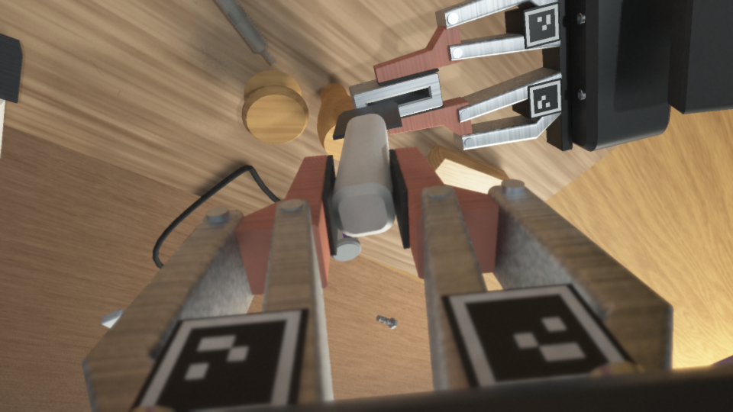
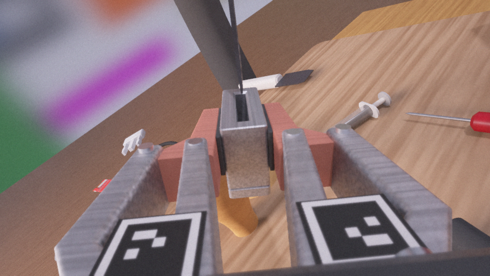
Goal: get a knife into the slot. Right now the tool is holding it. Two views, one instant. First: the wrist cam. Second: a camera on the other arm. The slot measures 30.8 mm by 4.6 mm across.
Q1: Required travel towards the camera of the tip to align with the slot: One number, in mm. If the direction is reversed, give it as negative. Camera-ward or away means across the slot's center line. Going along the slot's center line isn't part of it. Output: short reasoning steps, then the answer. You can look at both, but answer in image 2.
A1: Image 2: tip at [241, 88], slot at [241, 104]
Image 1: tip at [368, 107], slot at [398, 100]
Let g be the gap along the axis, d the offset away from image 2's camera, and s the offset to the right in image 2
s ≈ 0.9 mm
In image 2 it looks 7.1 mm out along the axis: 0.93 g + 0.36 d = 7.1
In image 1 it looks 11.9 mm across the axis (down is positive): 0.81 d - 0.59 s = 11.9
Solving: g = 1.7 mm, d = 15.3 mm
So: 15.3

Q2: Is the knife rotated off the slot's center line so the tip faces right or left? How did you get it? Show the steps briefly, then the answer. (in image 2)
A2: Tip at [241, 88]
30 mm back along its center line: [233, 15]
If it were straight, that would be at [235, 15]
The difference has a component of 2.1 px left
At about 2.47 px/mm, that's 2.1 / 2.47 = 0.9 mm
Its tail end leans asin(0.9 / 30) = 2° that way, so its tip points right
So: right

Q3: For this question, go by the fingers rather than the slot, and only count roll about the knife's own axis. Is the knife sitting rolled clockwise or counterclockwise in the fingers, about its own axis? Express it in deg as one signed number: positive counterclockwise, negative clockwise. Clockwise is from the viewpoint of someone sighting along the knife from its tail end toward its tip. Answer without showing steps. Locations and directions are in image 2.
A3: 7

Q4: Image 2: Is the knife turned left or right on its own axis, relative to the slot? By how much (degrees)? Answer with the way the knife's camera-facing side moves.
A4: left, 1°

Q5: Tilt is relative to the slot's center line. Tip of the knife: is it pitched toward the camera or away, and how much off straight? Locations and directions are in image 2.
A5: Toward, 8°
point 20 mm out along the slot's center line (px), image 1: [407, 107]
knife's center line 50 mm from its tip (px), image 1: [366, 139]
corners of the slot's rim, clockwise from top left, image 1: [367, 103], [428, 87], [430, 97], [369, 113]
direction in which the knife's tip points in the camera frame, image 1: [0.02, -0.46, 0.89]
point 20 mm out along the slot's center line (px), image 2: [236, 53]
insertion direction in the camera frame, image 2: [0.08, 0.88, 0.47]
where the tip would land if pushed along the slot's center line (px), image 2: [242, 92]
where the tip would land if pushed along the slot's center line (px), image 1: [367, 106]

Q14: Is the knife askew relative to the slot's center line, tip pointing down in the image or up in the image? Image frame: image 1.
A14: up

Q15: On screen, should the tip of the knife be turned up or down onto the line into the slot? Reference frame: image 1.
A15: down

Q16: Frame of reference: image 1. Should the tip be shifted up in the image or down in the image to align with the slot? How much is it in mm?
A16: up, 2.6 mm

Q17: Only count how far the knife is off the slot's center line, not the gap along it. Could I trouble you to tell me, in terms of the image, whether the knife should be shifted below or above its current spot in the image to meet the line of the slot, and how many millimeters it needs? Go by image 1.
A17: Above, 2.6 mm

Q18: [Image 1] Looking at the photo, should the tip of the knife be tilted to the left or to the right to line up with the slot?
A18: To the left.

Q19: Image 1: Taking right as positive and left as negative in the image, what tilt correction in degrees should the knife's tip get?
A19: -7°
